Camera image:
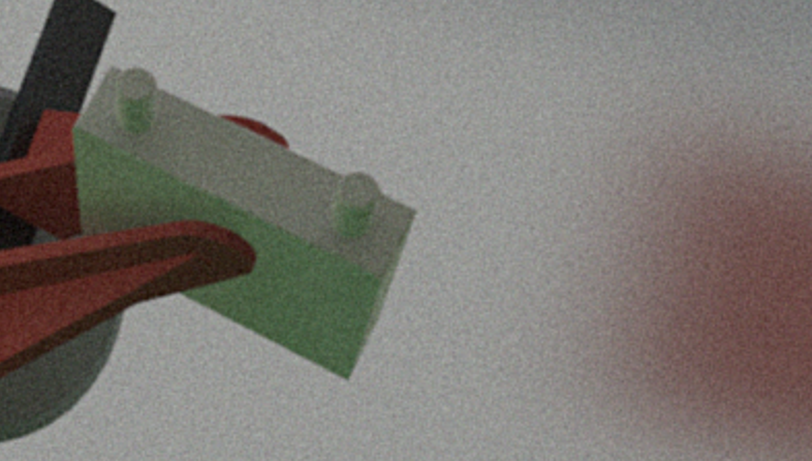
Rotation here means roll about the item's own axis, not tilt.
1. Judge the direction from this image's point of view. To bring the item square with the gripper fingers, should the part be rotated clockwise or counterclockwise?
counterclockwise
